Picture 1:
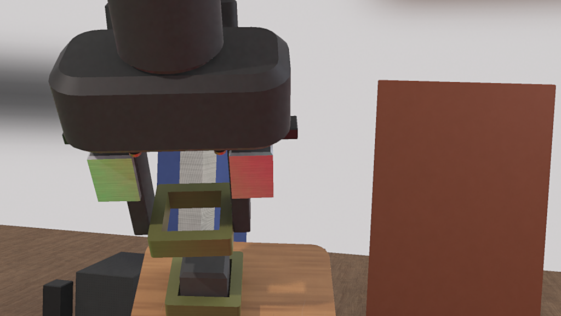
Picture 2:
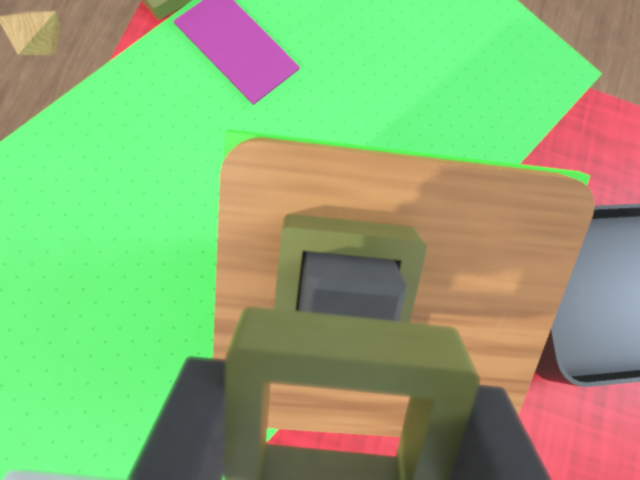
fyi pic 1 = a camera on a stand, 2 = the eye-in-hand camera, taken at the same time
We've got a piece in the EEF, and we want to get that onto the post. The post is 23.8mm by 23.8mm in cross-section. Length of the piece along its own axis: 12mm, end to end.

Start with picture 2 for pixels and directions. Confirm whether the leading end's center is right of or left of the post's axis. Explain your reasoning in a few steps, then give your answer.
Leading end at x=338, y=400, post at x=350, y=329
Gap along the axis ≈ 22.8 mm
Pushed straight on, it lands at x=331, y=332
Its miss has a component of 19.8 px left
Scale that way ≈ 4.15 px/mm
Offset = 19.8 / 4.15 = 4.8 mm
So: Left

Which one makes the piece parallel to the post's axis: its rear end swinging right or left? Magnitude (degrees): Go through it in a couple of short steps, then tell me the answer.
Leading end at x=338, y=400
10 mm back along its center line: x=339, y=444
If it were straight, that would be at x=343, y=442
The difference has a component of 4.1 px left
At about 5.91 px/mm, that's 4.1 / 5.91 = 0.7 mm
Its rear end leans asin(0.7 / 10) = 4° that way, so its leading end points right
So: Right, 4 degrees

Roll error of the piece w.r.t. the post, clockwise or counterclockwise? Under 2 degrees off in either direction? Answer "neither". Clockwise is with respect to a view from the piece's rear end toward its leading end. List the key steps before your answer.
Across its leading end, its midline runs from x=238, y=390 to x=437, y=409
Matched to the post, that would run from x=238, y=388 to x=437, y=411
So it's rolled about 1° counterclockwise
So: neither

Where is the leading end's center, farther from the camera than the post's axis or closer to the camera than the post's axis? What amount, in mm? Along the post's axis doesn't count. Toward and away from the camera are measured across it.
Farther, 0.1 mm
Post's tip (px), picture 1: x=205, y=257
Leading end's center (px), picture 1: x=194, y=227
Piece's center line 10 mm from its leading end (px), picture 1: x=192, y=212
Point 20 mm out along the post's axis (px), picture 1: x=204, y=229
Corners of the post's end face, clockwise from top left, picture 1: x=187, y=243, x=225, y=244, x=223, y=273, x=183, y=271
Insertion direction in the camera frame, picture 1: [-0.06, 0.79, 0.61]
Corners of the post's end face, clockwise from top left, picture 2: x=314, y=288, x=399, y=296, x=384, y=366, x=305, y=360
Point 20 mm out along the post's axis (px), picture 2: x=361, y=386
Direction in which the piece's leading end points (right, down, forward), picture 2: [0.03, -0.39, 0.92]
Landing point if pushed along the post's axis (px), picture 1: x=196, y=259

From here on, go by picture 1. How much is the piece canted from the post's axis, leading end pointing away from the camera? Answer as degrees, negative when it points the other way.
2
